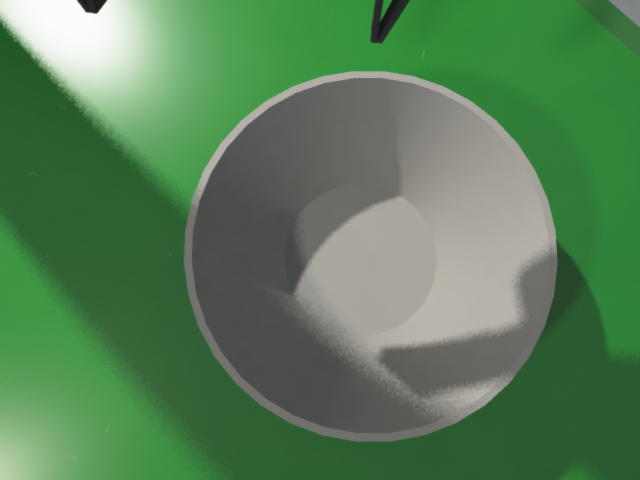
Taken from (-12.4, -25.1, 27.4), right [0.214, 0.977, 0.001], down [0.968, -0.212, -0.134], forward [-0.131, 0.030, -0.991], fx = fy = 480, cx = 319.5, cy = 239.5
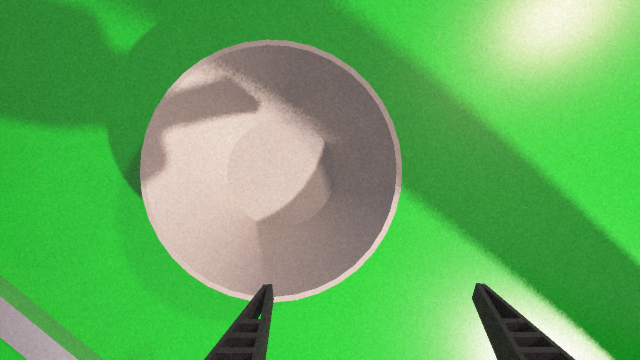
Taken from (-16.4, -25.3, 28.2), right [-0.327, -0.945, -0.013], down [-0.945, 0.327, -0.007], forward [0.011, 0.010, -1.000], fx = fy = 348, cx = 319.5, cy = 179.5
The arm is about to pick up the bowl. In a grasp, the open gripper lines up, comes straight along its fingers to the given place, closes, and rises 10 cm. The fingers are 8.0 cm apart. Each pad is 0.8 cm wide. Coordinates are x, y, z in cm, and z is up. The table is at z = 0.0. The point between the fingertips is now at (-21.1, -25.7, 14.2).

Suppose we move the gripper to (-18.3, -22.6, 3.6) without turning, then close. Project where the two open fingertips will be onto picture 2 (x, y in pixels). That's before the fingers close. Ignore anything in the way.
(240, 220) and (353, 220)

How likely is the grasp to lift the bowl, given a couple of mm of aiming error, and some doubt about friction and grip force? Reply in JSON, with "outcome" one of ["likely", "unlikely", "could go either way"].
{"outcome": "unlikely"}

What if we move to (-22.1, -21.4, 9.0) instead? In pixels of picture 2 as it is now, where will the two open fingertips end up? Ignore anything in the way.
(220, 305) and (365, 304)

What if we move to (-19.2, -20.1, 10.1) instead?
(171, 267) and (324, 267)

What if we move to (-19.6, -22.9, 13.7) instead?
(200, 275) and (393, 274)

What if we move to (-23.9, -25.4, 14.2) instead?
(288, 359) and (489, 359)
